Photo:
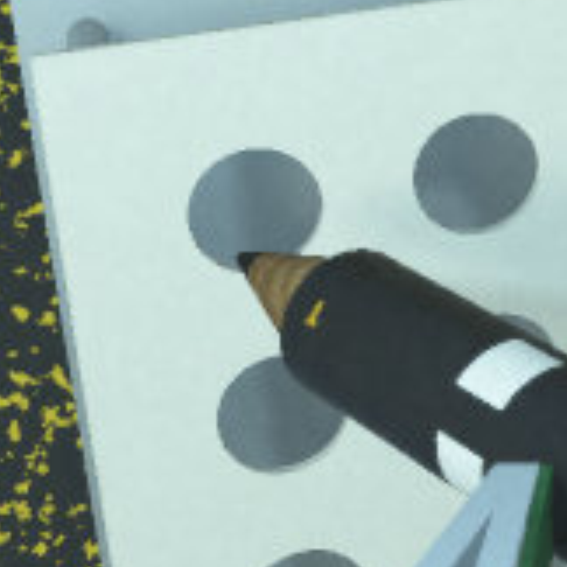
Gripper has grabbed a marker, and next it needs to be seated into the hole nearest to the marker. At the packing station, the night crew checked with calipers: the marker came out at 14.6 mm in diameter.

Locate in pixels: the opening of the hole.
(256, 211)
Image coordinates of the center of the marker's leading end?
(242, 258)
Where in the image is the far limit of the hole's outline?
(269, 271)
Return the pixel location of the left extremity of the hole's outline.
(188, 228)
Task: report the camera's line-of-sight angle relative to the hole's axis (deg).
20°
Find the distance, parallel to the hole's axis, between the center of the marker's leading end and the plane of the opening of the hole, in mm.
25.8 mm
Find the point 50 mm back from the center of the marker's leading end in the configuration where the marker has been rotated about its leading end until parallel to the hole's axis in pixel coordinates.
(289, 473)
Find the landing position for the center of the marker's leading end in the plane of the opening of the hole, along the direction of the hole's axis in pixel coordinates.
(226, 180)
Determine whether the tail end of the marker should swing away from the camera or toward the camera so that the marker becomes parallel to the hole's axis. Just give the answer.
toward
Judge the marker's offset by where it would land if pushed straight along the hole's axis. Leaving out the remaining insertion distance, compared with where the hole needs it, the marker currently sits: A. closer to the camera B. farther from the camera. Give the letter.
A
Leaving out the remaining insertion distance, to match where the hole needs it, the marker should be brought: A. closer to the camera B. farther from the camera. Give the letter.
B
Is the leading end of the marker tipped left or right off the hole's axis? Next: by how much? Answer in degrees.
left, 23°
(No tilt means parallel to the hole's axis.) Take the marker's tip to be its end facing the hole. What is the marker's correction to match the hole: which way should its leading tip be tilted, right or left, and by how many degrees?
Right, 23 degrees
